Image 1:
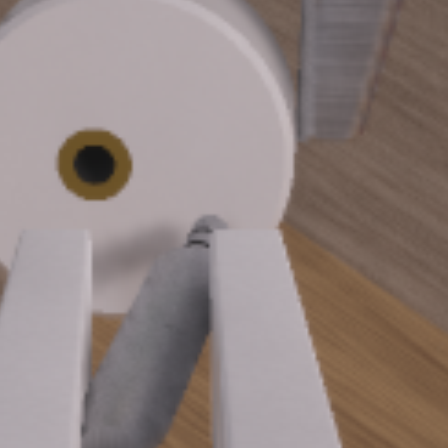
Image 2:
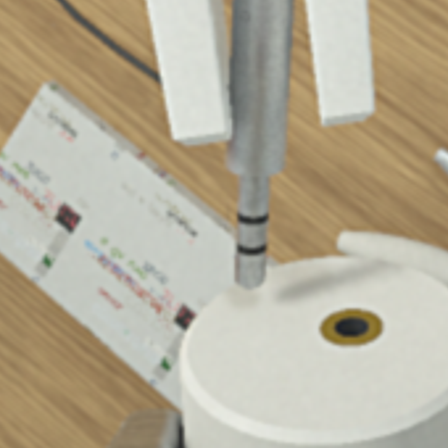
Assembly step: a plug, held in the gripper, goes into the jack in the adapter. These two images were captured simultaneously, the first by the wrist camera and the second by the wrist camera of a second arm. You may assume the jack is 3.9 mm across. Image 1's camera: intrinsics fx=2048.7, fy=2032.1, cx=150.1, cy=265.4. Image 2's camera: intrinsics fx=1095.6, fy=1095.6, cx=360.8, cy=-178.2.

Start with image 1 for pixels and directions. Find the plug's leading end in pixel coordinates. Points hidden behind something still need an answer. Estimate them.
(211, 230)
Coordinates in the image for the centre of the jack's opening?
(94, 164)
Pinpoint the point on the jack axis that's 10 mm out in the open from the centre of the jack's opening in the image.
(82, 195)
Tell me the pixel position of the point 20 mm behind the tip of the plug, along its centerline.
(175, 308)
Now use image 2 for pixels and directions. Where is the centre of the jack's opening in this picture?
(351, 327)
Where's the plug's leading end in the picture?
(249, 283)
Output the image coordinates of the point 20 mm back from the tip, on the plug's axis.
(258, 111)
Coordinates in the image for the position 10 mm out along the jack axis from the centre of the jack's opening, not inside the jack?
(348, 241)
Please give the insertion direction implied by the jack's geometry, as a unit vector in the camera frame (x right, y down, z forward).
[0.04, 0.99, 0.14]
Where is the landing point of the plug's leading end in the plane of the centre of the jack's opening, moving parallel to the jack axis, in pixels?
(250, 307)
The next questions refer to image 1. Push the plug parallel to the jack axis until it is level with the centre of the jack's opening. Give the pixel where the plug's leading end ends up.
(213, 221)
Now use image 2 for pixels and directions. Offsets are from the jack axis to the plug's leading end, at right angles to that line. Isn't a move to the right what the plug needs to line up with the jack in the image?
Yes
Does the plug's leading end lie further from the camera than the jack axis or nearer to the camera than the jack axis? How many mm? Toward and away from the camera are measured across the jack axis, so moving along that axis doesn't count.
5.4 mm further
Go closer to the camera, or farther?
Closer.
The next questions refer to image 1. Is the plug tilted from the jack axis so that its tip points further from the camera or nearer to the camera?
nearer
